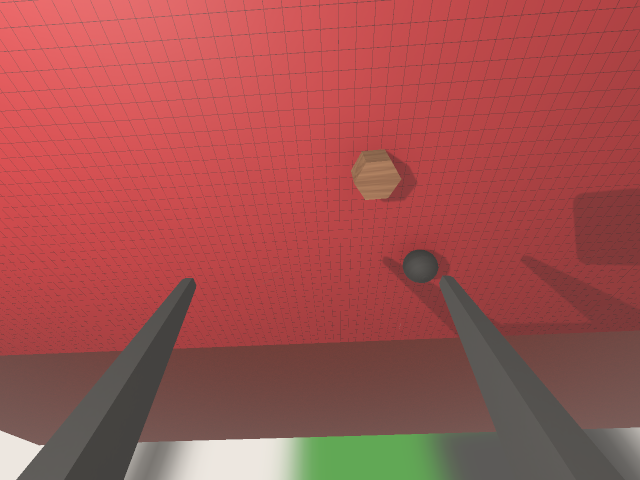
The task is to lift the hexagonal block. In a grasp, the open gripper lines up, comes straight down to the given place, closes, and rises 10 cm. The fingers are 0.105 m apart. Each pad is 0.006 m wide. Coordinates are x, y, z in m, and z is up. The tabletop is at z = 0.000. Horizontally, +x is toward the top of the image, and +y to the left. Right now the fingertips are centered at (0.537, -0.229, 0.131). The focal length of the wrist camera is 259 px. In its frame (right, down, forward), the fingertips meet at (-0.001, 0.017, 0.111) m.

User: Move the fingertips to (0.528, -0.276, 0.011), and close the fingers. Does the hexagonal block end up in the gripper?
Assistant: Yes.

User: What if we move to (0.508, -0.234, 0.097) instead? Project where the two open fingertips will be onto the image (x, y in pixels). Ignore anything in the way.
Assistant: (238, 270) and (413, 269)

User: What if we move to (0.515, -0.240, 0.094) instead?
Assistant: (246, 259) and (424, 258)

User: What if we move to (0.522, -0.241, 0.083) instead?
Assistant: (251, 238) and (424, 237)

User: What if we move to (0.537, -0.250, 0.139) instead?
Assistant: (239, 296) and (499, 294)
